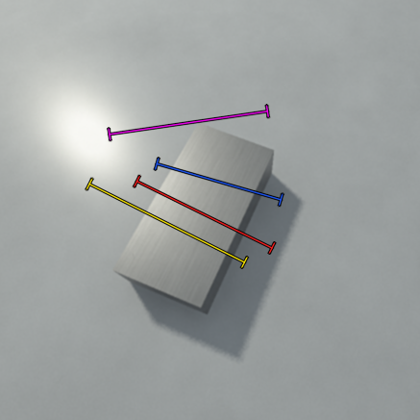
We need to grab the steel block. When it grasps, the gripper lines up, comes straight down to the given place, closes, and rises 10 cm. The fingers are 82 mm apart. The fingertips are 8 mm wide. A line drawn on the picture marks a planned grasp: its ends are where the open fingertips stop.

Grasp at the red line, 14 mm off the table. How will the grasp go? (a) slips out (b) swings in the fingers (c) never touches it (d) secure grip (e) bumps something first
d
